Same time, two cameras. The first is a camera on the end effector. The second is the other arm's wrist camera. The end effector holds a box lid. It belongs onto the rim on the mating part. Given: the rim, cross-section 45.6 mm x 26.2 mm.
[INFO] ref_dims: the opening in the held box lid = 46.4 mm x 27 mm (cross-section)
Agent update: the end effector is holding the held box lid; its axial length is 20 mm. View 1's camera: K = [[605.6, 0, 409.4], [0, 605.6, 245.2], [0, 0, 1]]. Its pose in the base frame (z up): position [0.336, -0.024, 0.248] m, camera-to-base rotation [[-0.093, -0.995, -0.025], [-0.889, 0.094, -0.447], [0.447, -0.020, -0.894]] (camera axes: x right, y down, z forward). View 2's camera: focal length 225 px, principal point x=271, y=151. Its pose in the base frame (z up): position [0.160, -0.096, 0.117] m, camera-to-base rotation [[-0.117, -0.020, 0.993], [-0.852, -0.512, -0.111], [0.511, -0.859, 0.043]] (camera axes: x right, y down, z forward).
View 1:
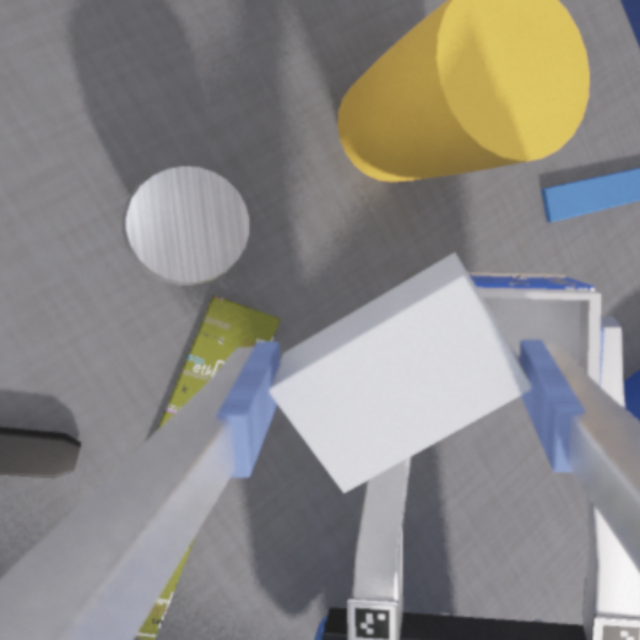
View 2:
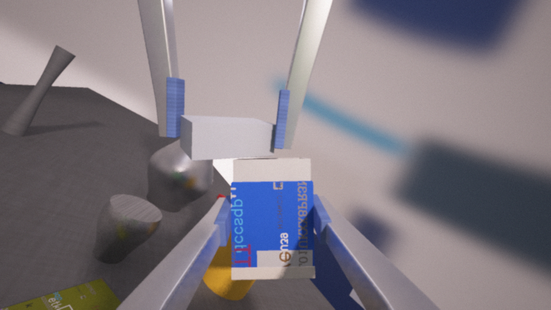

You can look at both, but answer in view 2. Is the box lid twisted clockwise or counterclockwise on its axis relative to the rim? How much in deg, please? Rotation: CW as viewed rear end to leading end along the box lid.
31.9° counterclockwise

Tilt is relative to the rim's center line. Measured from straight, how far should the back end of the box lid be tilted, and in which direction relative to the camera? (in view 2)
14.5°, away from the camera

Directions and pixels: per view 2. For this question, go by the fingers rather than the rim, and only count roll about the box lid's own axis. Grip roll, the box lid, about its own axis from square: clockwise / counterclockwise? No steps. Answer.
counterclockwise
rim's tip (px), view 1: x=510, y=342
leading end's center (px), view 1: x=400, y=352
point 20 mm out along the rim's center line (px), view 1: x=517, y=356
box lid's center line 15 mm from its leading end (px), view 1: x=400, y=379
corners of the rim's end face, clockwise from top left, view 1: x=423, y=290, x=600, y=294, x=599, y=396, x=421, y=389
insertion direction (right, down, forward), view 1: [0.09, 0.00, 1.00]
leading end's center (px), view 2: x=227, y=151
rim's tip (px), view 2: x=271, y=158
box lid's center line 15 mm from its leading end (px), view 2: x=228, y=128
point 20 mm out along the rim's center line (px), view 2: x=271, y=127
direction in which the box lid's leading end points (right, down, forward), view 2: [-0.10, 0.97, 0.23]
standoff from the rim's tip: 0.49 cm
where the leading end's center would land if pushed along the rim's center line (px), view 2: x=227, y=159
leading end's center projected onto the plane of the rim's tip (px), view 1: x=402, y=348

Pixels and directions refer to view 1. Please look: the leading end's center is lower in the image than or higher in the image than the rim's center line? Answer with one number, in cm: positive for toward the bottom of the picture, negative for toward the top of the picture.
+0.20
